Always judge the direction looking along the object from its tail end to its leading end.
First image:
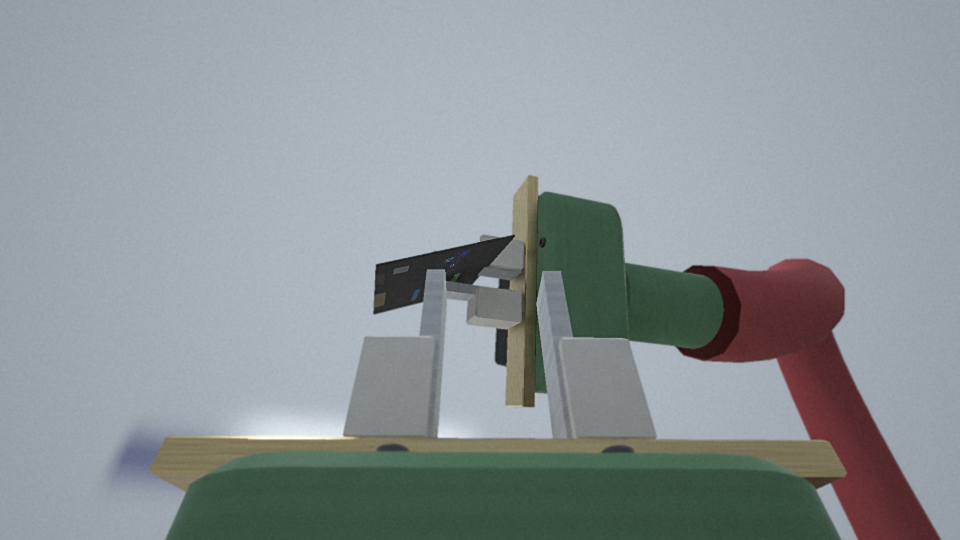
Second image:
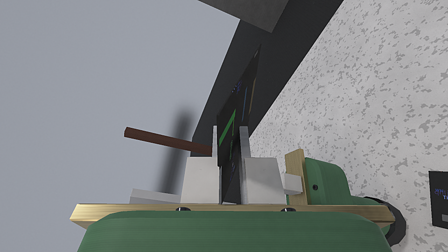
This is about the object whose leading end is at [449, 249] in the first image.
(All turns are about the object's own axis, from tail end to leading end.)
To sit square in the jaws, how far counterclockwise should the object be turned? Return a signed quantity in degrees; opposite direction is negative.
22
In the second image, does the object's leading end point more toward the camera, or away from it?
away
